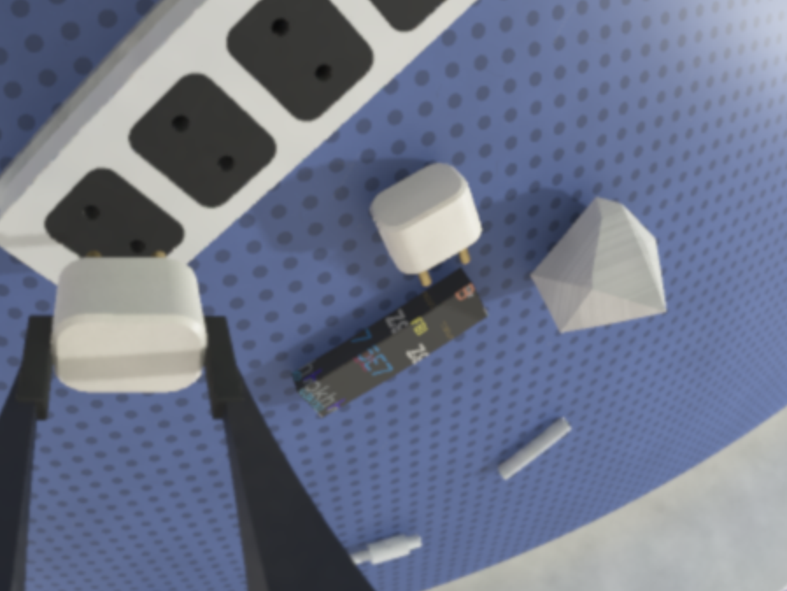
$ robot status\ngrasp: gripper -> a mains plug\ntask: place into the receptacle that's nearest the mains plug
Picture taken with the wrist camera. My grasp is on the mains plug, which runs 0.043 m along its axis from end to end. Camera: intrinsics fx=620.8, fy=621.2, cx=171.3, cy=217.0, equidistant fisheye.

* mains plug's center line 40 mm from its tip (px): (128, 349)
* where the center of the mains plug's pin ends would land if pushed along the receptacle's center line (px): (125, 232)
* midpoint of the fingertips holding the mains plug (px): (127, 326)
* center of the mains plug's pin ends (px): (126, 256)
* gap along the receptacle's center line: 13 mm
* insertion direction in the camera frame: [-0.07, -0.52, 0.85]
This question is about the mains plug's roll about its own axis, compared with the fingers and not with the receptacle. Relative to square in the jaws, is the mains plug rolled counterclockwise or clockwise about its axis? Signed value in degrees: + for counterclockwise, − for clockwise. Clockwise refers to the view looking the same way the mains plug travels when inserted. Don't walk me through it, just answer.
0
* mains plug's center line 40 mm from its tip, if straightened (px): (128, 349)
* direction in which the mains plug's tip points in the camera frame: [-0.07, -0.52, 0.85]
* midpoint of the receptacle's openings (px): (114, 230)
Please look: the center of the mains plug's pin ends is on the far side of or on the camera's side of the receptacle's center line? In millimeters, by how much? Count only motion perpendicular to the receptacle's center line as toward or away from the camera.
far side, 1 mm
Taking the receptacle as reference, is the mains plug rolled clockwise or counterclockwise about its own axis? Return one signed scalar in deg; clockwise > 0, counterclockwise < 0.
-40
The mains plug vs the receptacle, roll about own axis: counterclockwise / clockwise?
counterclockwise
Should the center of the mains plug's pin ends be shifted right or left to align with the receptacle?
left
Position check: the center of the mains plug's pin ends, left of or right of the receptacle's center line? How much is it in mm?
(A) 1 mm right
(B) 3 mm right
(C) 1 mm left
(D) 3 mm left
B
